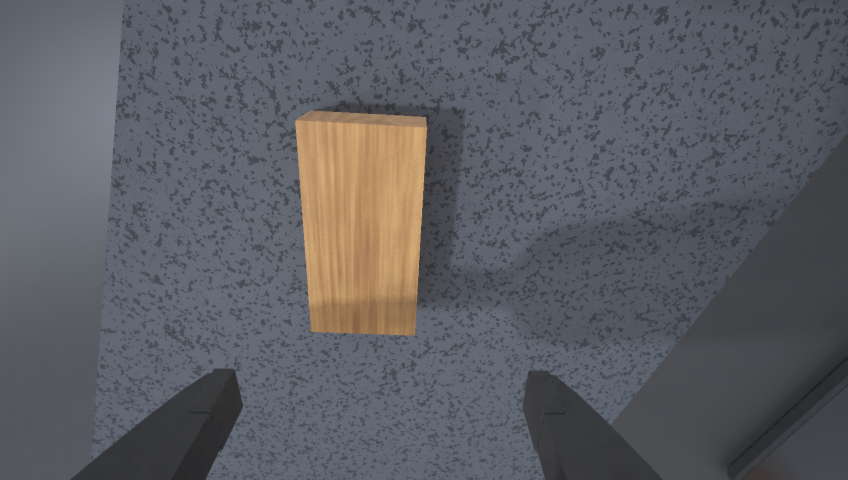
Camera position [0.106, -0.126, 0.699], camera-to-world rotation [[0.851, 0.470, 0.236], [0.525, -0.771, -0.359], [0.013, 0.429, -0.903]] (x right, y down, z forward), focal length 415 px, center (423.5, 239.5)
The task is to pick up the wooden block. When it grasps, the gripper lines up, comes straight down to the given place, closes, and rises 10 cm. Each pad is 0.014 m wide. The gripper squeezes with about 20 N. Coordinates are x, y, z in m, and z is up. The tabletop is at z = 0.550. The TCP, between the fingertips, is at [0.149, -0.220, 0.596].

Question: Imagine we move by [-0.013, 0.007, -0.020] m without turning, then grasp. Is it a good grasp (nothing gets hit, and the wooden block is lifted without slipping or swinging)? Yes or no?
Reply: No

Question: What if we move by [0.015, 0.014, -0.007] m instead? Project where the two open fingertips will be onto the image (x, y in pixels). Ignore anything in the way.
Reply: [305, 363] and [580, 364]

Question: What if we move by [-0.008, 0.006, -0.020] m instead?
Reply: [246, 327] and [505, 329]

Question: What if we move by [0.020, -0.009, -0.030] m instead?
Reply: [306, 366] and [532, 367]

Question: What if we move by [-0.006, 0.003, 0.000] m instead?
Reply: [225, 373] and [516, 375]

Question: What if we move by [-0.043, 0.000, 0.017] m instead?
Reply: [63, 373] and [414, 375]

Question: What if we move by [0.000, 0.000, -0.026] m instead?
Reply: [266, 336] and [509, 338]
